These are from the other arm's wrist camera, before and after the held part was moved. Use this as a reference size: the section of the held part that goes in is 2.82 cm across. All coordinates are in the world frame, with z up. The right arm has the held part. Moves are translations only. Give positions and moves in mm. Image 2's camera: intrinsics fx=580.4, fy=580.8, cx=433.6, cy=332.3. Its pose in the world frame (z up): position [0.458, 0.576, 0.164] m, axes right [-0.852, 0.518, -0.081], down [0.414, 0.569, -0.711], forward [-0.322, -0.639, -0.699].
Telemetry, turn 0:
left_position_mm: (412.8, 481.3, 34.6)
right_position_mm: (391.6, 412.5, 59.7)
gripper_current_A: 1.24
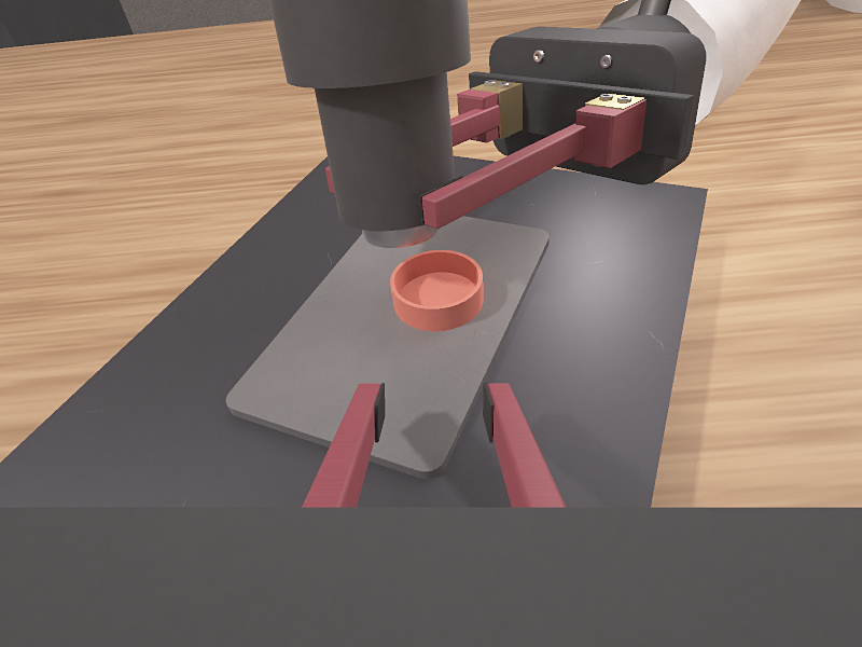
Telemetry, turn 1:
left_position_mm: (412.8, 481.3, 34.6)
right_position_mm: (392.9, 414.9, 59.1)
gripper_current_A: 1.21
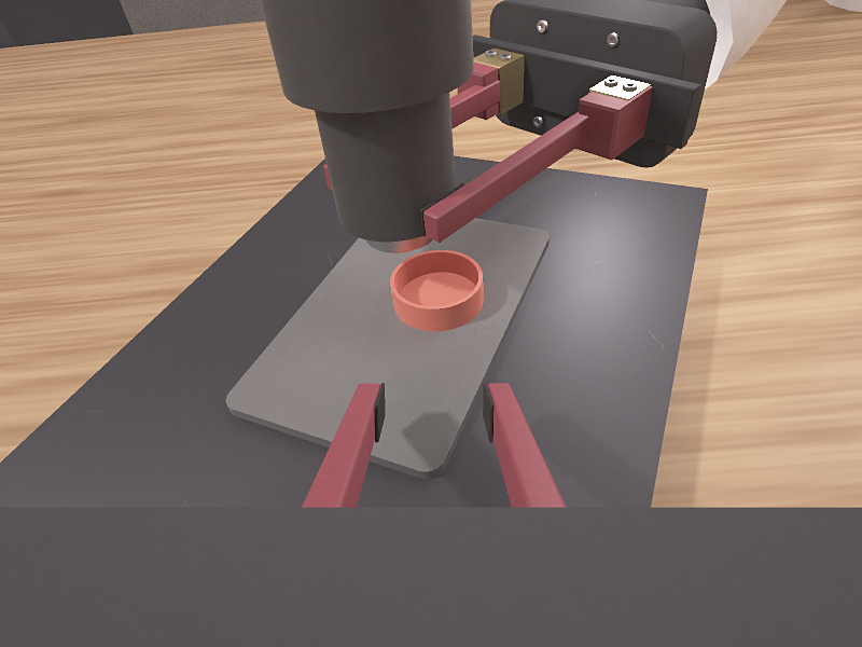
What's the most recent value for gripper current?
1.21 A
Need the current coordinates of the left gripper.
(412.8, 481.3, 34.6)
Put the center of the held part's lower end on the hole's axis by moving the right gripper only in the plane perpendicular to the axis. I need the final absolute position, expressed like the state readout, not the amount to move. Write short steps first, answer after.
Now at (392.9, 414.9, 59.1)
Move by (-3.2, 17.6, 0.0)
x: 392.9 - 3.2 = 389.7
y: 414.9 + 17.6 = 432.5
z: 59.1 + 0.0 = 59.1
=> (389.7, 432.5, 59.1)
